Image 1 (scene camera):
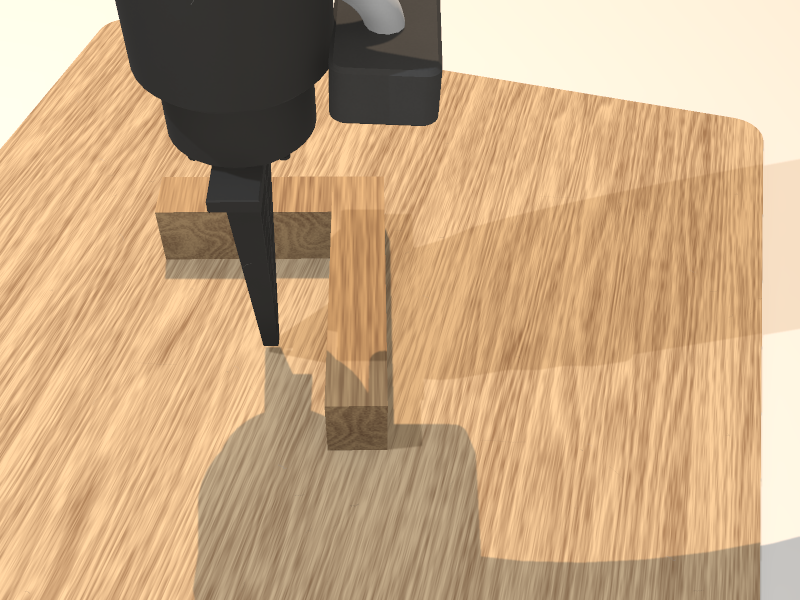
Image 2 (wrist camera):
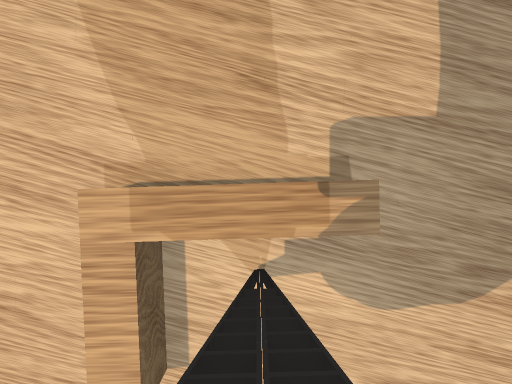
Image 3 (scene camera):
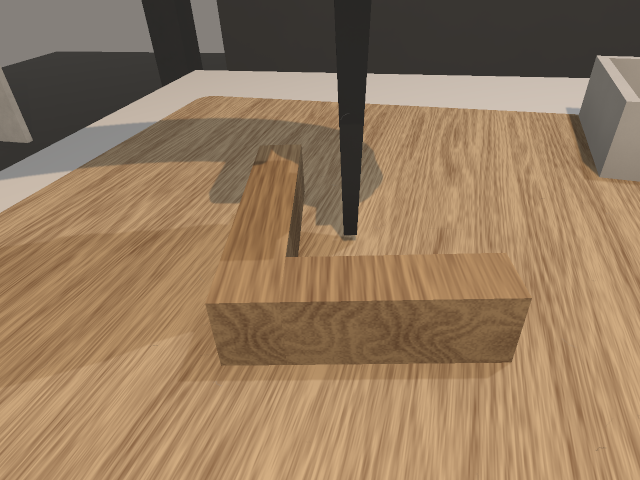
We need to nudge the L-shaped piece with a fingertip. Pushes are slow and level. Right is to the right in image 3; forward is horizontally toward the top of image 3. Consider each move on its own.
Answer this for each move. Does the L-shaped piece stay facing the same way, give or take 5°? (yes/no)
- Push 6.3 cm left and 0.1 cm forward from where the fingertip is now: no
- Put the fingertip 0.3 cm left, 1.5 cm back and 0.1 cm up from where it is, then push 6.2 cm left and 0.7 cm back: no
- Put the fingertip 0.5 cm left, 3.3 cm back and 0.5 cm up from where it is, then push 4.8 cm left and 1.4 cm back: yes
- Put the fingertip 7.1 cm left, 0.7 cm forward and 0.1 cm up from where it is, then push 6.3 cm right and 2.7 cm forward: no
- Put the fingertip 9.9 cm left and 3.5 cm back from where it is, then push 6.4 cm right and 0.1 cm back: yes
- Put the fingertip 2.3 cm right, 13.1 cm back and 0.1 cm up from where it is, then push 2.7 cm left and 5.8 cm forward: yes
